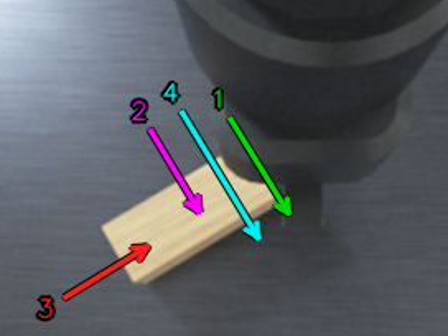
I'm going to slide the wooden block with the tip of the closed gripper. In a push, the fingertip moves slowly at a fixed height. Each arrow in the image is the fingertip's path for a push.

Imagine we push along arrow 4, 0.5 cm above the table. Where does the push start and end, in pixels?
From (182, 112) to (257, 237)

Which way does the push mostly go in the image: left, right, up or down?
down

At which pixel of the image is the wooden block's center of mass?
(199, 212)

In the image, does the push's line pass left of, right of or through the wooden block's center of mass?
Right of it

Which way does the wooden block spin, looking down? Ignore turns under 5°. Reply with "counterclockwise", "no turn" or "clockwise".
clockwise
